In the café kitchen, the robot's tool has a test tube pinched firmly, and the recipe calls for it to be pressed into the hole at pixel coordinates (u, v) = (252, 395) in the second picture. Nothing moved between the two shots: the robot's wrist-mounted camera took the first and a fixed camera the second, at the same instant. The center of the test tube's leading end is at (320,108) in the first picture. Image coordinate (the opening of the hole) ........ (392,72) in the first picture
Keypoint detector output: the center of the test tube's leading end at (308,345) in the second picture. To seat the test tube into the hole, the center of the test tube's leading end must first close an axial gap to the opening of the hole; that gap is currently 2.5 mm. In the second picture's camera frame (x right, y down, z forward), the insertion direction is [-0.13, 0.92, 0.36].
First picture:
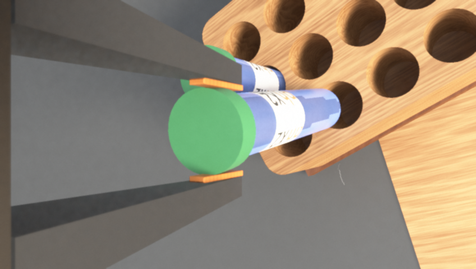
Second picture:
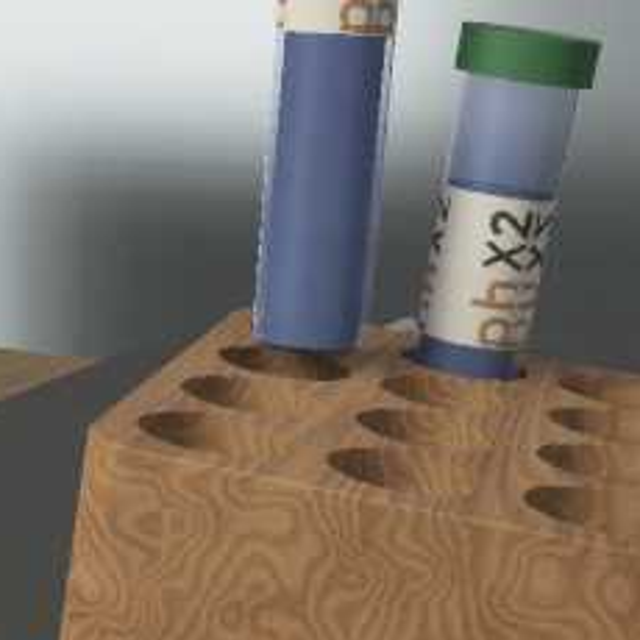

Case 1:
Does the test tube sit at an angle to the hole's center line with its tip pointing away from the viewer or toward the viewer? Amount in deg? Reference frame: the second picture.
Toward, 3°
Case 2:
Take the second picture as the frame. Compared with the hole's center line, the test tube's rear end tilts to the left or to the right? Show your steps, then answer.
Tip at (308,345)
50 mm back along its center line: (330,90)
If it were straight, that would be at (352,93)
The difference has a component of 22.1 px to the left
At about 5.13 px/mm, that's 22.1 / 5.13 = 4.3 mm
Its rear end leans asin(4.3 / 50) = 5° that way, so its tip points to the right
Answer: Left
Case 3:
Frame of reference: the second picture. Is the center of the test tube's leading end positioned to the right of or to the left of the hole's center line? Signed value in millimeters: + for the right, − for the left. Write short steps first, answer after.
Tip at (308,345), hole at (252,395)
Gap along the axis ≈ 2.5 mm
Pushed straight in, it lands at (306,357)
Its miss has a component of 47.2 px to the right
Scale that way ≈ 5.14 px/mm
Offset = 47.2 / 5.14 = 9.2 mm
Answer: 9.2
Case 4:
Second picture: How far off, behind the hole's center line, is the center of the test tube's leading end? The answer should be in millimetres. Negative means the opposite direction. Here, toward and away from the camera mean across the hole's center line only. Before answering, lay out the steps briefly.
Tip at (308,345), hole at (252,395)
Gap along the axis ≈ 2.5 mm
Pushed straight in, it lands at (306,357)
Its miss has a component of 45.9 px away from the viewer
Scale that way ≈ 1.11 px/mm
Offset = 45.9 / 1.11 = 41.4 mm
Answer: 41.4
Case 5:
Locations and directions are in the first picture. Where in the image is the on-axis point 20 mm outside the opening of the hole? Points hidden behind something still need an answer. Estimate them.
(385,67)
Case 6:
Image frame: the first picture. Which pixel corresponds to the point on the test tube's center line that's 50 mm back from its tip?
(288,115)
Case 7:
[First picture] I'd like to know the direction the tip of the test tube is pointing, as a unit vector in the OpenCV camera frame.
[0.46, -0.10, 0.88]
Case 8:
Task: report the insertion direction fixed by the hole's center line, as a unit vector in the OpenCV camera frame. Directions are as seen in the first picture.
[0.47, 0.00, 0.88]
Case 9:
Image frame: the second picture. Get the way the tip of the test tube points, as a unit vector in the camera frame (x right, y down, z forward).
[-0.05, 0.95, 0.30]
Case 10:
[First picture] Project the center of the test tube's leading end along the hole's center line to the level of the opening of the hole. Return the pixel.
(322,109)
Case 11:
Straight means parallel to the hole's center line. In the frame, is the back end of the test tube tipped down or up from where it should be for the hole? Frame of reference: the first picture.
down
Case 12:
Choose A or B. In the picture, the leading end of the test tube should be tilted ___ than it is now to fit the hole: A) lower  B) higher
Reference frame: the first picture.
A
